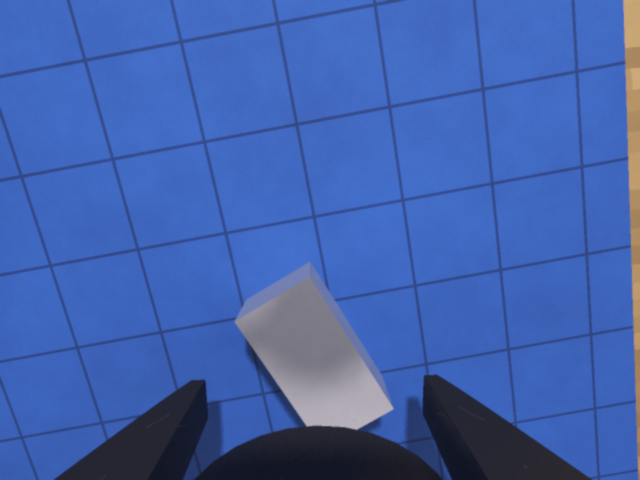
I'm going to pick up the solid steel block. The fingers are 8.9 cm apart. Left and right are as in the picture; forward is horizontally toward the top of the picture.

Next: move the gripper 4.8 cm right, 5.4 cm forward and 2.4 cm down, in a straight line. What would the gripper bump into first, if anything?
The solid steel block

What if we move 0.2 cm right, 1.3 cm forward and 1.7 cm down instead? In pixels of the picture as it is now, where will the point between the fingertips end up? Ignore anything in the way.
[319, 347]

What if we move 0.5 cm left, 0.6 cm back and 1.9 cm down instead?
[304, 383]

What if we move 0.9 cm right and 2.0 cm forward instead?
[338, 351]

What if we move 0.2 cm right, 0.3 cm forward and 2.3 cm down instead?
[318, 360]

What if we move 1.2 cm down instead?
[315, 379]
